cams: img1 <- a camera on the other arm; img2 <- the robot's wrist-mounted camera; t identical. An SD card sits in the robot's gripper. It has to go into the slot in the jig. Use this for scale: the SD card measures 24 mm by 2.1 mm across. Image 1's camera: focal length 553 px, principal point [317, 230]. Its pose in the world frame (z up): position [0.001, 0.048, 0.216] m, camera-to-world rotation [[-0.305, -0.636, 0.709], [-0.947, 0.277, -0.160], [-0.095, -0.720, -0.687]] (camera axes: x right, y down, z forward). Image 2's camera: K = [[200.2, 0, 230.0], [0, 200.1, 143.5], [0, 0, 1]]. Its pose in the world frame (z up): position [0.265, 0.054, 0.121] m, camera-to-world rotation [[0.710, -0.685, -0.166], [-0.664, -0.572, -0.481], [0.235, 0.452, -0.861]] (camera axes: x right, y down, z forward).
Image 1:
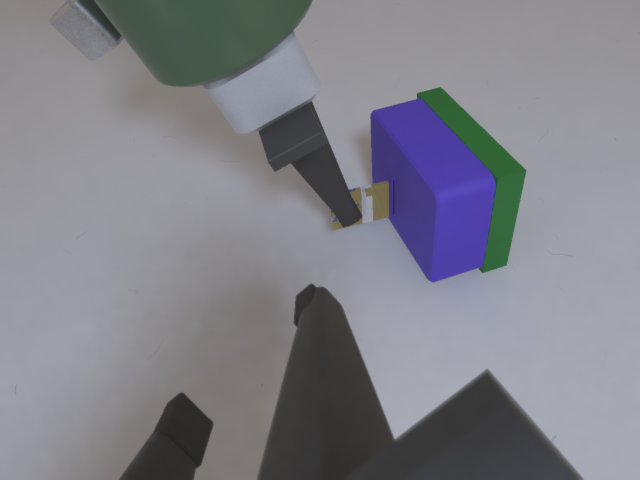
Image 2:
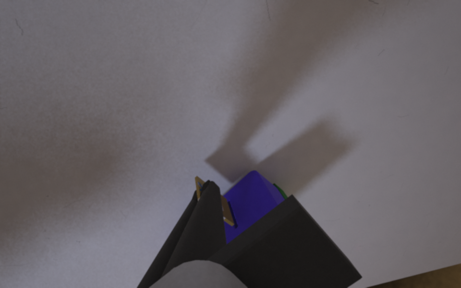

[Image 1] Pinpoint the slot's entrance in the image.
[393, 197]

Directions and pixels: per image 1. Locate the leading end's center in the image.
[388, 199]

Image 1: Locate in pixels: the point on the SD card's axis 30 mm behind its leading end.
[334, 212]

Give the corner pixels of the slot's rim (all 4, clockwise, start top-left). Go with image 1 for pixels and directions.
[392, 178], [393, 181], [393, 216], [392, 213]

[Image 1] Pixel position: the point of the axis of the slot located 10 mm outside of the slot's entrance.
[375, 202]

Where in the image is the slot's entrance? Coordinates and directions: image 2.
[231, 213]

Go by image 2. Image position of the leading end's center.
[229, 211]

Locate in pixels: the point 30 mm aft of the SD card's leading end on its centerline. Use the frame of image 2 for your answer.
[199, 189]

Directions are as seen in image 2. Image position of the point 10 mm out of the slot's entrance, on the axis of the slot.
[221, 207]

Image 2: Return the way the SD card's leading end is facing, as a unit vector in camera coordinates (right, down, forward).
[0.61, 0.62, 0.49]

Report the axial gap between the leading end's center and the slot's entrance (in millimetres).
2.7 mm

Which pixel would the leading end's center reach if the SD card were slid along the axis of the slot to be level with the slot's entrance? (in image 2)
[231, 213]

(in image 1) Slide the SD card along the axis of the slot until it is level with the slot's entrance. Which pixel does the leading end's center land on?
[393, 197]

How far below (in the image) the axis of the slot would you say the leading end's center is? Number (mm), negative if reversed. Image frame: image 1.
0.1

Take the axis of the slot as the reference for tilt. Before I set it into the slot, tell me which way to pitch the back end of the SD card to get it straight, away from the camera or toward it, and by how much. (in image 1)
Toward the camera by 3°

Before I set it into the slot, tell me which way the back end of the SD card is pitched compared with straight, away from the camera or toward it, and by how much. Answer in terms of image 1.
Away from the camera by 3°
